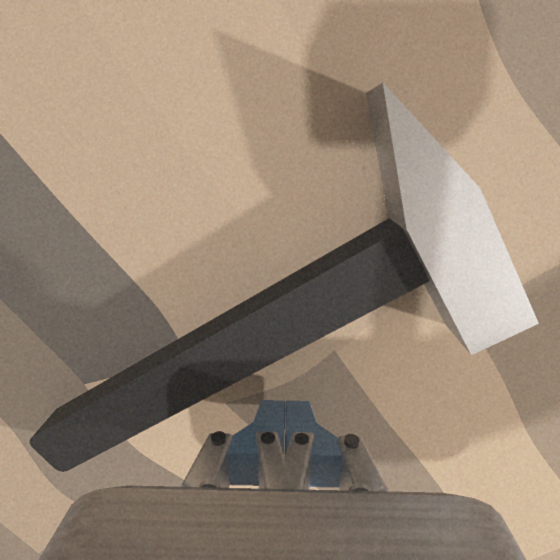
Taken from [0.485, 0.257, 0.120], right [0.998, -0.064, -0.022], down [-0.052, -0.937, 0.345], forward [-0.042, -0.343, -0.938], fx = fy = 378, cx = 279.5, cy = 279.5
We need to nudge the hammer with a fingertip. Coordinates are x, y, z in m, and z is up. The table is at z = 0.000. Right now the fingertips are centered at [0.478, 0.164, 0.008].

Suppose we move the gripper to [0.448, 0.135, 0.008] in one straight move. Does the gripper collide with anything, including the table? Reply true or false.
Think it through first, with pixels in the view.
Path of the gripper's tip: [285, 414] to [213, 476]
Height above the table: 0.008 m to 0.008 m
Nothing is in the way.
Answer: false
